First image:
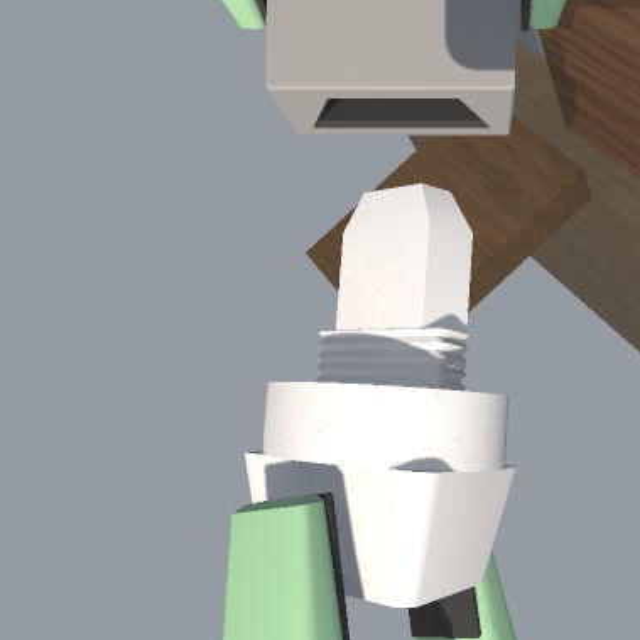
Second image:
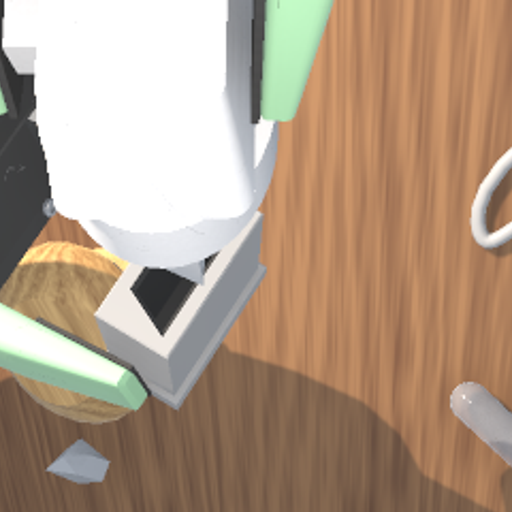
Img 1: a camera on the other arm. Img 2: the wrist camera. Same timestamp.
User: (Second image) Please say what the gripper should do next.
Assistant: Tilt the gripped fitting's tail end 3.9° right, pivoting on its tip. Turn it 30.7° clockwise, as seen from its tail end. Move the gripped fitting 2 mm left and 2 mm away from the camera. Then push it straight in.
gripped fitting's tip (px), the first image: [401, 193]
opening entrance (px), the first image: [397, 114]
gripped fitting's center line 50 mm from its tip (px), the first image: [380, 492]
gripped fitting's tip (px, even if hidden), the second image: [189, 239]
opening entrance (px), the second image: [179, 263]
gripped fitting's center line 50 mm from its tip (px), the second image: [150, 64]
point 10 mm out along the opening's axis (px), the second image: [177, 239]
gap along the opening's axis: 12 mm
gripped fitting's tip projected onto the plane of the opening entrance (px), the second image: [191, 268]
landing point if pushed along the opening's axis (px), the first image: [401, 121]

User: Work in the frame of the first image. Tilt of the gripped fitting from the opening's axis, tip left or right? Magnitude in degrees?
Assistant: right, 3.7°

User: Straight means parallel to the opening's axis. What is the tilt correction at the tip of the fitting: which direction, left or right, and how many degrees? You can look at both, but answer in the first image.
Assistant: Left, 3.7°

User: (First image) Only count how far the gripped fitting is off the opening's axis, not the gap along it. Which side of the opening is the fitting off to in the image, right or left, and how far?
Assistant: Right, 1 mm

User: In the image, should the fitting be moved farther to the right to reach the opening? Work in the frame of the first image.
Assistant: No
